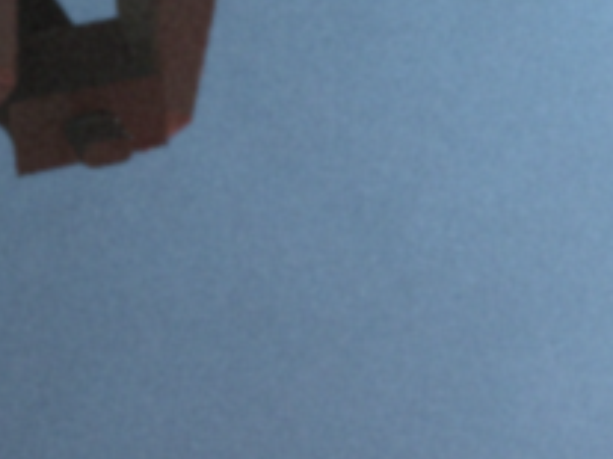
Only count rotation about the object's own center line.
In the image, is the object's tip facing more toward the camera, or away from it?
toward
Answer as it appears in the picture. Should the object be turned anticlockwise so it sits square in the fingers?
no
